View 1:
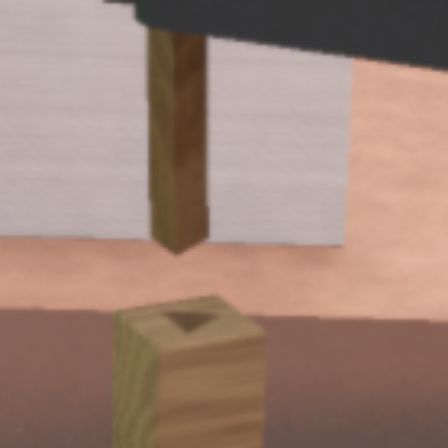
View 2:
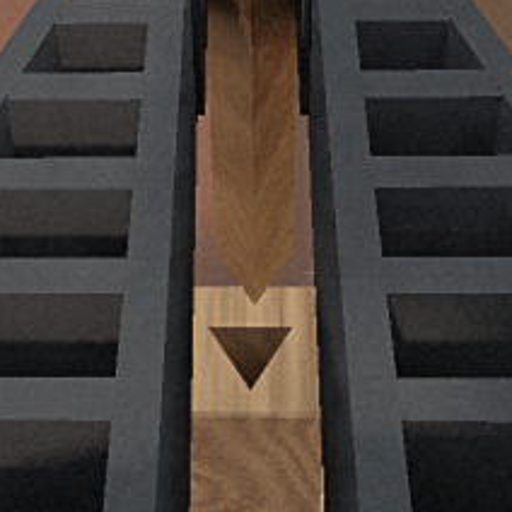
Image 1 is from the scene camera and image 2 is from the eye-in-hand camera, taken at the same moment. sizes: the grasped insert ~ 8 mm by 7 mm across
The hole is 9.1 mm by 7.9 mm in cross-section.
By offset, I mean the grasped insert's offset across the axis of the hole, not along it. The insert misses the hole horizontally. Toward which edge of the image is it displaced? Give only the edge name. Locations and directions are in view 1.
left
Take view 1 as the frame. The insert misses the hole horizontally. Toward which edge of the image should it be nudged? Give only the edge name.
right
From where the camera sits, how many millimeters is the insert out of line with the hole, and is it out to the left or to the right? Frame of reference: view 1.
2 mm, to the left
